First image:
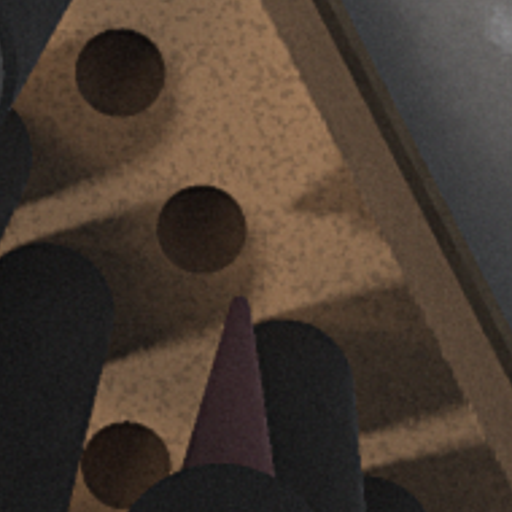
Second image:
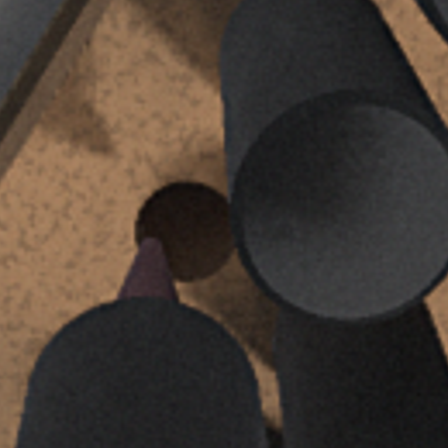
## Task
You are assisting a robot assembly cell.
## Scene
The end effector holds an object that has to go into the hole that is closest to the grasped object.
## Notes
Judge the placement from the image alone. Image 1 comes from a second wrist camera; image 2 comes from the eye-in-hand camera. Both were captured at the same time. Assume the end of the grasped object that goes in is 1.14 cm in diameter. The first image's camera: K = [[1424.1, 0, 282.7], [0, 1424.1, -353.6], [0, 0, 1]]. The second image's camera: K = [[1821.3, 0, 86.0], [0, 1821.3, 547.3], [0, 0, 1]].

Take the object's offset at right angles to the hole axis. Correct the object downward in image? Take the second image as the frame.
Yes

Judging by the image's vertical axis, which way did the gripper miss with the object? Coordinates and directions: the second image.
Up

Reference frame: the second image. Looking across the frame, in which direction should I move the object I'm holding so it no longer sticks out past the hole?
To the right.

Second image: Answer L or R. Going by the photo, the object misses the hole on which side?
L
